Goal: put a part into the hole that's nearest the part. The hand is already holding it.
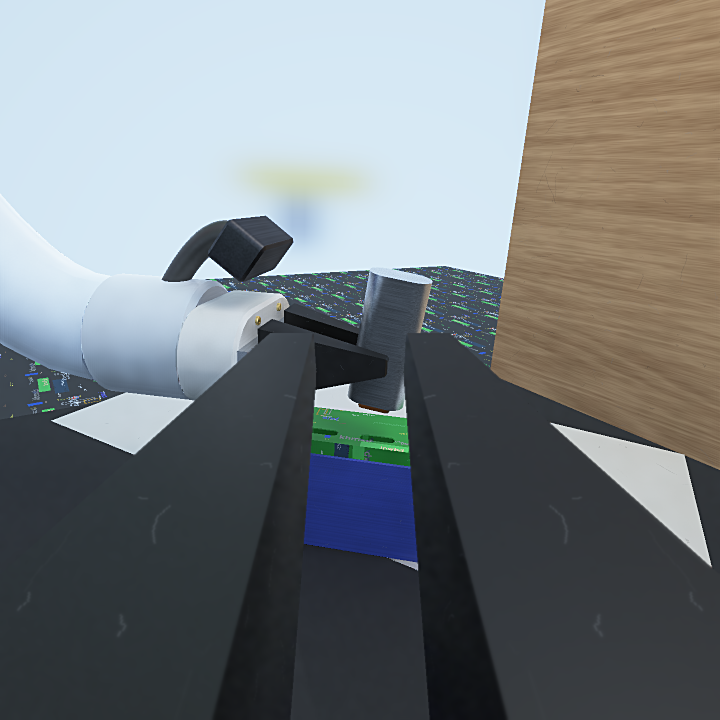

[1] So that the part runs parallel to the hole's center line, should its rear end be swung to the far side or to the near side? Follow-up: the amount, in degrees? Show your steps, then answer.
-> If it were straight, the part would be seen about 65° from end-on
It's seen about 61° from end-on
Its rear end leans 65 - 61 = 4° to the near side, so its tip points to the far side
So: 4 degrees to the far side
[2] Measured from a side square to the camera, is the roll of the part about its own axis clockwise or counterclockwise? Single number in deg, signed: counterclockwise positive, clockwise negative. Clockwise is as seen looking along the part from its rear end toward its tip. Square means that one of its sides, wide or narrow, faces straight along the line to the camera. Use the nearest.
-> -3
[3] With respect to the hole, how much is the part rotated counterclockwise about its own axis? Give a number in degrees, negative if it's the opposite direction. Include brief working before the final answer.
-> Across its tip, its midline runs from (359, 405) to (388, 412)
Matched to the hole, that would run from (359, 405) to (388, 412)
So it's rolled about 0°
So: 0
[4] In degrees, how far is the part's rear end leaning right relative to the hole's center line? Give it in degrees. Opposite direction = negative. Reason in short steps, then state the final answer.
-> Tip at (373, 409)
50 mm back along its center line: (389, 330)
If it were straight, that would be at (378, 327)
The difference has a component of 11.0 px right
At about 1.82 px/mm, that's 11.0 / 1.82 = 6.0 mm
Its rear end leans asin(6.0 / 50) = 7° that way, so its tip points left
So: 7
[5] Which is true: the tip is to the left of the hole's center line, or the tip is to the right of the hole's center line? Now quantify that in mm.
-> 3.4 mm left
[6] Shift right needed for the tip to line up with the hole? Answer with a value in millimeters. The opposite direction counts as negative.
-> 3.4
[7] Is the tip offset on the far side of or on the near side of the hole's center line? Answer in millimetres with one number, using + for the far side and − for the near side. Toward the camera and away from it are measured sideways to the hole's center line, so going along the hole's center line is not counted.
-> -2.8
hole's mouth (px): (377, 438)
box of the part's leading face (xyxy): [358, 404, 388, 414]
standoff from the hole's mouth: 20.7 mm
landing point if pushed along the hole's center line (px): (371, 440)
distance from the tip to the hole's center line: 4.4 mm
